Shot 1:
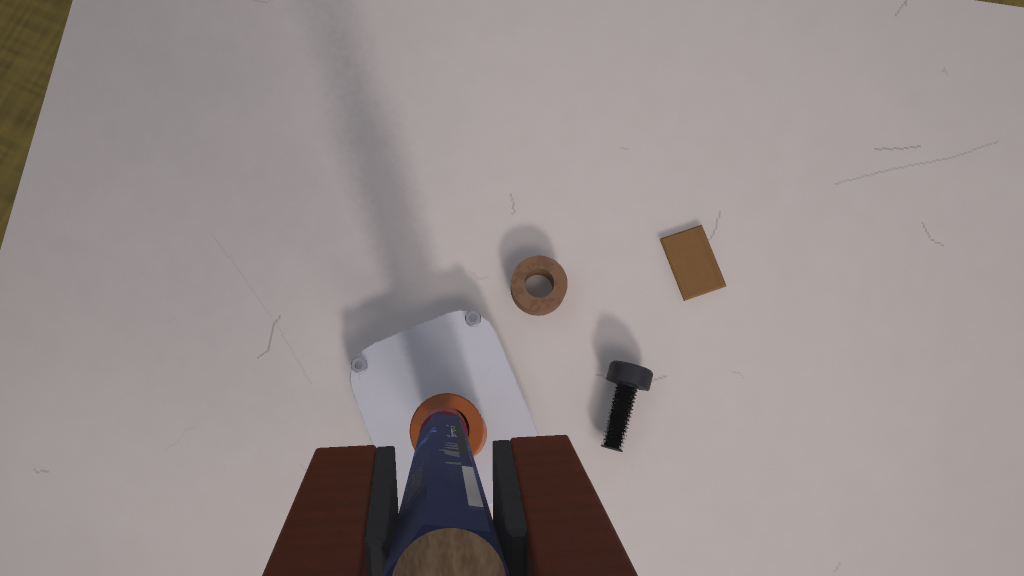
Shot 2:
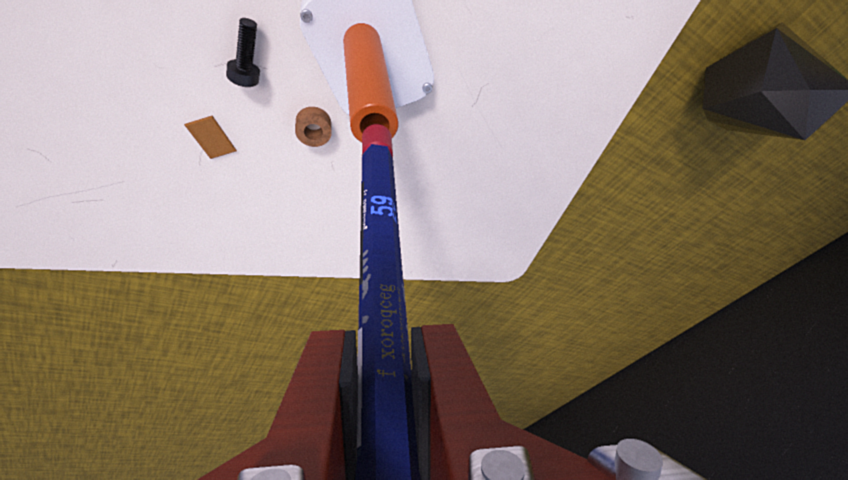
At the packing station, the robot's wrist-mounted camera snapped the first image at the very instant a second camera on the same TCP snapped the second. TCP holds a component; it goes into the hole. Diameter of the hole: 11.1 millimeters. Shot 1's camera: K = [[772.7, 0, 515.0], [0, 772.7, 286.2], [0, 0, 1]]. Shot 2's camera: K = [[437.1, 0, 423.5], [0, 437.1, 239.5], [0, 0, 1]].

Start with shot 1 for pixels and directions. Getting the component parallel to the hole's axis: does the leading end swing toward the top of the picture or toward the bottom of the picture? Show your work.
Leading end at (443, 429)
50 mm back along its center line: (444, 460)
If it were straight, that would be at (423, 425)
The difference has a component of 35.0 px toward the bottom of the picture
At about 6.08 px/mm, that's 35.0 / 6.08 = 5.8 mm
Its back end leans asin(5.8 / 50) = 7° that way, so its leading end points toward the top of the picture
=> Down
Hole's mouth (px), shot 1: (446, 430)
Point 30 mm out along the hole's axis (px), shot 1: (436, 428)
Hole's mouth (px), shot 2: (374, 126)
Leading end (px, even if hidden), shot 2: (376, 136)
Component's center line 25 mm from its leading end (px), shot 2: (378, 174)
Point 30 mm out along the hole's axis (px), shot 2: (382, 178)
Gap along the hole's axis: 6.7 mm
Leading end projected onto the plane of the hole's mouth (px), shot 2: (375, 126)
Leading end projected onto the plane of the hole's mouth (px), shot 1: (445, 429)
